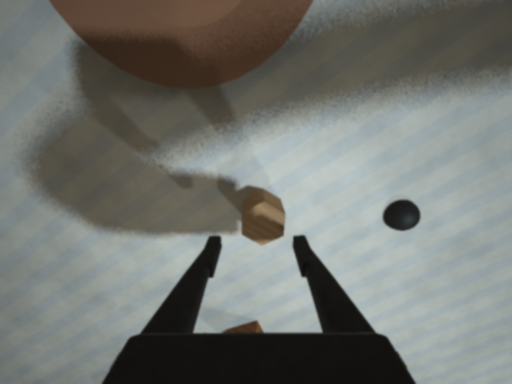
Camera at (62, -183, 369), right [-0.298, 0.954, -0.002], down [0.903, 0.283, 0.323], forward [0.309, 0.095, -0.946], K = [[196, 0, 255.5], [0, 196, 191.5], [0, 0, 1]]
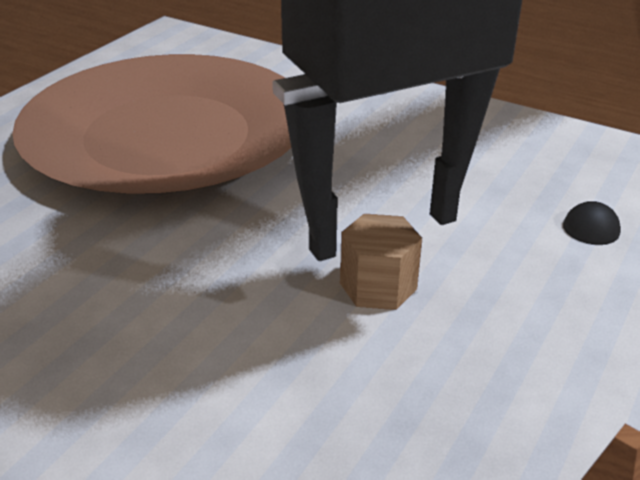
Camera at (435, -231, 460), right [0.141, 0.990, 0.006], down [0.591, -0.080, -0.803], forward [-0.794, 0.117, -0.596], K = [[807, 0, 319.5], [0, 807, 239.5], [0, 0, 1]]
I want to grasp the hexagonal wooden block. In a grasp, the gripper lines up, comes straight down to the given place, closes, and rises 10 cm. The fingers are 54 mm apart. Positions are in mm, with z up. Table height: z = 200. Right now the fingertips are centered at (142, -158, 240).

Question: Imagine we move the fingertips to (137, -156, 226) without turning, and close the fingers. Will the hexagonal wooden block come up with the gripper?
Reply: Yes.
